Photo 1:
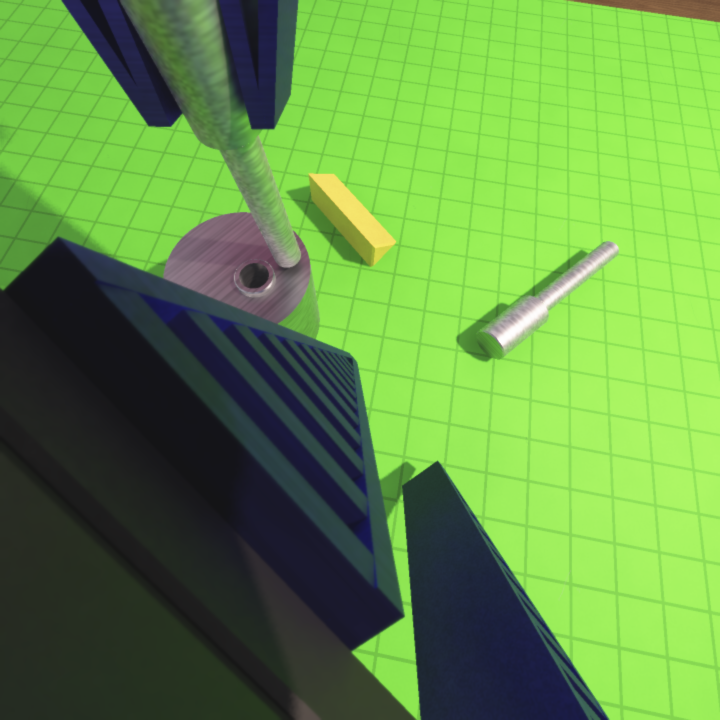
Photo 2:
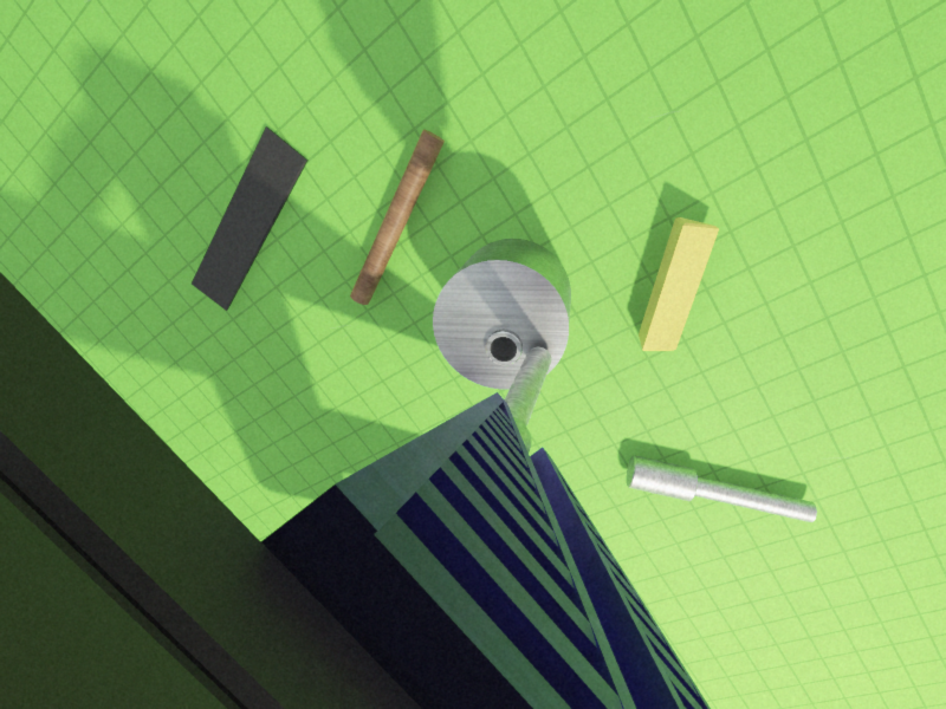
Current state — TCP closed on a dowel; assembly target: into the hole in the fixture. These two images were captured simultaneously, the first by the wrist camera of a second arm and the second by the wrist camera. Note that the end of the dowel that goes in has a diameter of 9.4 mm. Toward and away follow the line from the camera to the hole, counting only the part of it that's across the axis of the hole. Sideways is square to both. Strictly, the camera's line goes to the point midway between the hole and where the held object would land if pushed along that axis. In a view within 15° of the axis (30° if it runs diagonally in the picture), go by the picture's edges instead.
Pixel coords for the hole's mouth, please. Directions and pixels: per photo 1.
(254, 275)
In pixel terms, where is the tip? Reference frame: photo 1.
(287, 255)
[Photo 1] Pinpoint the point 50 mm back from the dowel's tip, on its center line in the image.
(235, 133)
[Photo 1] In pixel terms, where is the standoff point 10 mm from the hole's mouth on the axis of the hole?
(246, 258)
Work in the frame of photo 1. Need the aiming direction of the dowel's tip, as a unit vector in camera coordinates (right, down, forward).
[0.03, 0.25, 0.97]
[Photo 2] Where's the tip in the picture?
(538, 358)
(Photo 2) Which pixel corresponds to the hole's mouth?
(503, 349)
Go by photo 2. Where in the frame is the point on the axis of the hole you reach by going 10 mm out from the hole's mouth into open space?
(499, 360)
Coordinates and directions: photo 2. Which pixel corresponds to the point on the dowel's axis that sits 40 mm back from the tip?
(514, 413)
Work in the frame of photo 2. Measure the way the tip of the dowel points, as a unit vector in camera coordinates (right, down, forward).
[0.30, -0.40, 0.87]
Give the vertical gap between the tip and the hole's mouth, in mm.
0.6 mm
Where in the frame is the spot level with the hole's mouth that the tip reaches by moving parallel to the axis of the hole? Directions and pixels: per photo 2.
(539, 357)
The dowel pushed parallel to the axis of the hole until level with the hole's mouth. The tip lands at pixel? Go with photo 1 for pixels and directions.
(287, 256)
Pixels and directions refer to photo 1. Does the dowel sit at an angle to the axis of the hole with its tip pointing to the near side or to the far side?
Far side
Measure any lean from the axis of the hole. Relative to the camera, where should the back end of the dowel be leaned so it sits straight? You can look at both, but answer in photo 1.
Away from the camera
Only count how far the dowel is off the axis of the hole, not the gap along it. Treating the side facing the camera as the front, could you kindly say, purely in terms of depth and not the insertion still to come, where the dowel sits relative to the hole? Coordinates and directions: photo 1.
Behind it
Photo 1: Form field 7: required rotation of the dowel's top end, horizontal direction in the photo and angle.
Right, 5°
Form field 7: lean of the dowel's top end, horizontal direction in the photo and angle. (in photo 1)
Left, 5°
